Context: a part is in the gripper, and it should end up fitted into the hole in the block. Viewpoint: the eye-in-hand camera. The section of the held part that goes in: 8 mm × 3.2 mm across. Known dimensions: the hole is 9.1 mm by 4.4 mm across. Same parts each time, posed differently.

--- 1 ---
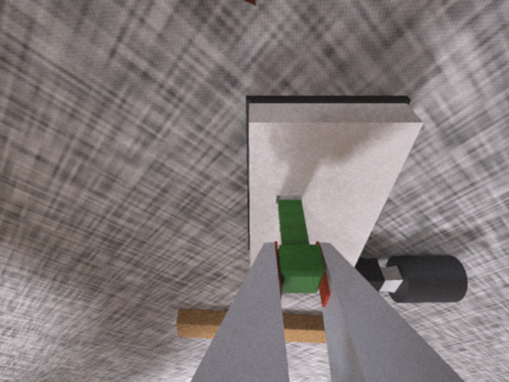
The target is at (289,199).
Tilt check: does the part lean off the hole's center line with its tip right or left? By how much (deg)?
0°

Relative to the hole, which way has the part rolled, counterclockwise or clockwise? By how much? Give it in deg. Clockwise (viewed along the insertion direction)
0°

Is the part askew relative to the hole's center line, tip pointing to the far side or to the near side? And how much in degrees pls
0°

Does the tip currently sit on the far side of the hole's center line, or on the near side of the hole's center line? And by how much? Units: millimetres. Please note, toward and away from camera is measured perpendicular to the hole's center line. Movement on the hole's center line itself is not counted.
0.0 mm

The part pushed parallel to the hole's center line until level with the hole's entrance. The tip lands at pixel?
(289,199)

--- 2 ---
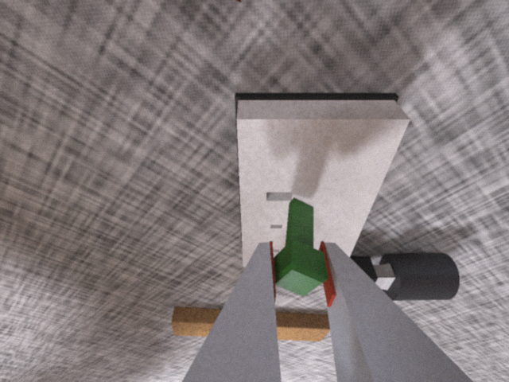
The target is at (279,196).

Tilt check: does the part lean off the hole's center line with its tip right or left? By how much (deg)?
Right, 9°

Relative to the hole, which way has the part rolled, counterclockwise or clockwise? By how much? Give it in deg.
Clockwise, 26°

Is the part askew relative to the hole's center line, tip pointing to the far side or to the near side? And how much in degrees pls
Far side, 4°

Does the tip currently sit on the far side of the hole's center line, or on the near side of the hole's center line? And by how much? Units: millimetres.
Far side, 2.6 mm

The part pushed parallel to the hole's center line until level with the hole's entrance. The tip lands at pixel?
(300,198)

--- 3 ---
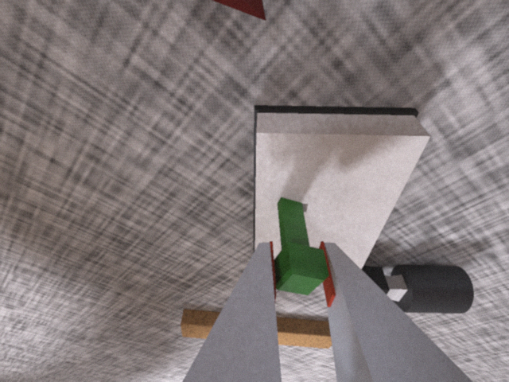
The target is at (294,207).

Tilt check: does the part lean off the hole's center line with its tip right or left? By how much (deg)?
Left, 2°

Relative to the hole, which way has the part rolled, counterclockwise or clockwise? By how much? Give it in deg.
Clockwise, 20°

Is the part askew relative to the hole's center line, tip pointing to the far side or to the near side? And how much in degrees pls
0°

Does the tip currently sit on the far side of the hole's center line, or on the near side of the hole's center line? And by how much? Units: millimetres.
Near side, 3.1 mm

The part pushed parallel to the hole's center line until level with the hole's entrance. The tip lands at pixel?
(289,201)
